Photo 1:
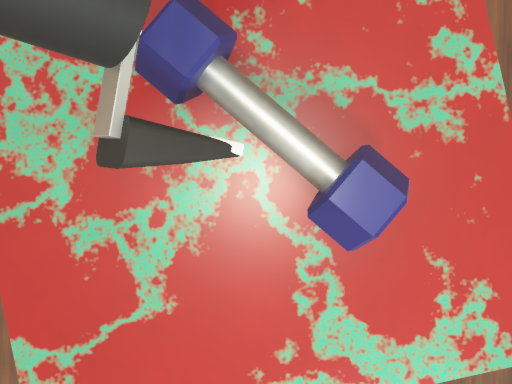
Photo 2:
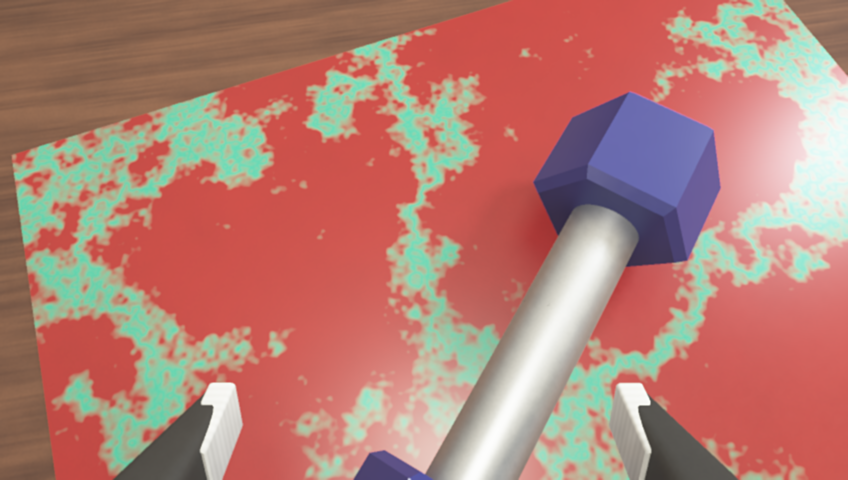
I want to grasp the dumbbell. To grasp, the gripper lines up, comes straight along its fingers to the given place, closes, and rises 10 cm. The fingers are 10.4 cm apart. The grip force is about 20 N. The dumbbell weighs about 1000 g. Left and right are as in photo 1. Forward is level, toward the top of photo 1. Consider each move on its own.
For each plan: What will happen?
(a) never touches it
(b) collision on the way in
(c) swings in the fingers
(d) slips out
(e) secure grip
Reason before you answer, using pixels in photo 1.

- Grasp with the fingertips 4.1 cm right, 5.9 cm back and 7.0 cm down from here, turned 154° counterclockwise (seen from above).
Open fingertips: [267, 223] and [350, 105]
Their height above the table: -3.0 cm
Way in: a finger hits the table at [326, 268].
Answer: b

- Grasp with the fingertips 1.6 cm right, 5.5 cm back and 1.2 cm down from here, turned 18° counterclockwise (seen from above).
Open fingertips: [263, 66] and [291, 236]
Their height above the table: 2.9 cm
Way in: a finger hits the dumbbell at [197, 60].
Answer: b
